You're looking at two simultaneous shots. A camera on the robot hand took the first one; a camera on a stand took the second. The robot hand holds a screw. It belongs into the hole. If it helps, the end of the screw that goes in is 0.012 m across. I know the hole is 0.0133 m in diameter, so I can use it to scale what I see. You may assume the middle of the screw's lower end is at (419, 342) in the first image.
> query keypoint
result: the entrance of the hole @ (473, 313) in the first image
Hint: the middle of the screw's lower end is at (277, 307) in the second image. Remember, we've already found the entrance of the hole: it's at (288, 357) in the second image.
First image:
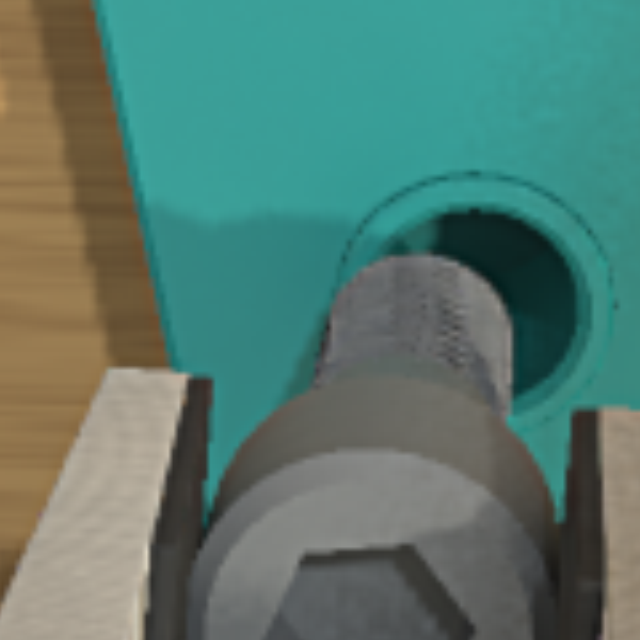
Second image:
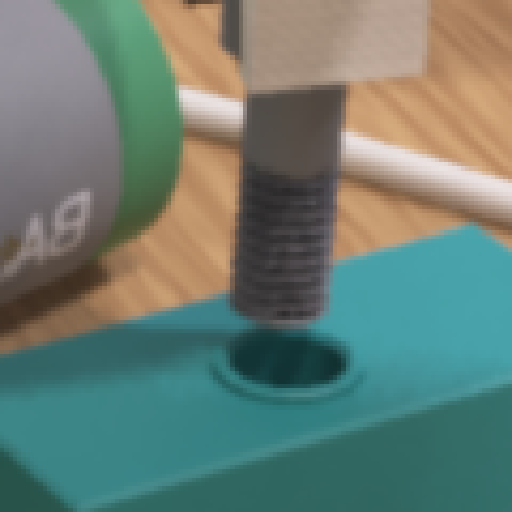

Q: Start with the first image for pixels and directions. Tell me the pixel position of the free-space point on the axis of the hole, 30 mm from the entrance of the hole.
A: (466, 526)
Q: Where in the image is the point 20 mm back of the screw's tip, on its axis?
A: (398, 460)
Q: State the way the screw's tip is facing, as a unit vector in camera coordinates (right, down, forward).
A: [0.02, -0.14, 0.99]
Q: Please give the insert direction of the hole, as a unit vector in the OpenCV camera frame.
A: [0.00, -0.22, 0.98]
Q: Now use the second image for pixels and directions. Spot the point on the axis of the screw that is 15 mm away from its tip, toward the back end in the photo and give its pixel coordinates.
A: (288, 187)
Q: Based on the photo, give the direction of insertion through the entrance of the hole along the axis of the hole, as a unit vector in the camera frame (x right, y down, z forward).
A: [-0.01, 0.95, 0.33]
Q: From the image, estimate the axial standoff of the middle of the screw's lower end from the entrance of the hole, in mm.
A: 5
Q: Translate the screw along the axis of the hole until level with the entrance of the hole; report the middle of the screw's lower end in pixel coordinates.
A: (276, 344)
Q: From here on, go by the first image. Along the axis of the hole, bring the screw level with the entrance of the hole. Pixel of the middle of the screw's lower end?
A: (421, 312)
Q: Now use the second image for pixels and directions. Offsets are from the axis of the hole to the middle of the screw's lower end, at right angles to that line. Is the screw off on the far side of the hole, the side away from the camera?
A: Yes
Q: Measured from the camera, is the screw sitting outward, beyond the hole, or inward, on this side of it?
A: Outward
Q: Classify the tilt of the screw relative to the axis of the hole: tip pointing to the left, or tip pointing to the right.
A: Left
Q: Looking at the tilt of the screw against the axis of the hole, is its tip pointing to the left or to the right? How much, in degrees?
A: 3° left
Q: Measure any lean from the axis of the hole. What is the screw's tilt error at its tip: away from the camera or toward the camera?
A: The tip is off by 3° toward the camera.
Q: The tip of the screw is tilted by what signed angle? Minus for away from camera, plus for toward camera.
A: +3°
